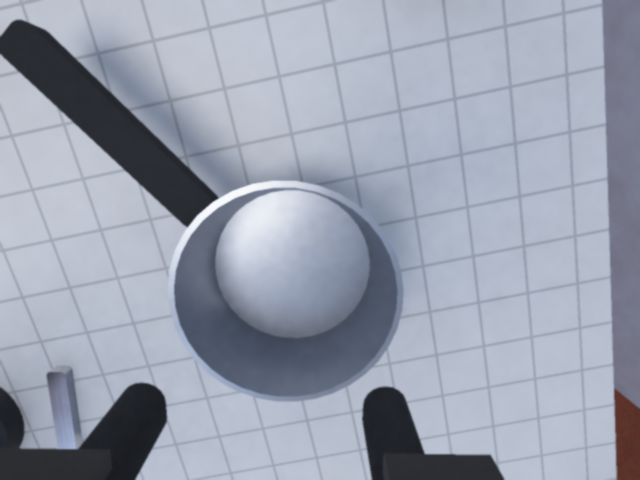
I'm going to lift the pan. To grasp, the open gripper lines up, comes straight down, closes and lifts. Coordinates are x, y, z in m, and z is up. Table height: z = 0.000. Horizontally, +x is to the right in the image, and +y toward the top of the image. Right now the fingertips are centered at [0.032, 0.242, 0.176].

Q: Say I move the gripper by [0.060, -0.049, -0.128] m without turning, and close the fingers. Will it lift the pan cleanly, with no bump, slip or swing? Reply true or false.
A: false
